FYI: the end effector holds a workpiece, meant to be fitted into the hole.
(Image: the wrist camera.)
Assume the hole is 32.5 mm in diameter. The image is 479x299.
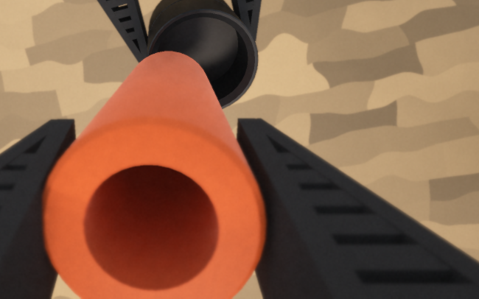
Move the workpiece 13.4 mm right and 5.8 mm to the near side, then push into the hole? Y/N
No. Swing the workpiece's tail end 14° to the far side, pivoting on its tip. Then make that move, and slide it straight in.
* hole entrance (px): (202, 64)
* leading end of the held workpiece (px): (168, 92)
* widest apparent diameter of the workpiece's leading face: 83 px
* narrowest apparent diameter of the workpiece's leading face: 80 px
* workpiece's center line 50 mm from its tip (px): (162, 137)
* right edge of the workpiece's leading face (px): (209, 84)
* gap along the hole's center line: 5.1 mm
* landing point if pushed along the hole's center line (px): (167, 86)
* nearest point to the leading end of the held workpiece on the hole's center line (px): (204, 69)
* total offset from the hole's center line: 14.6 mm
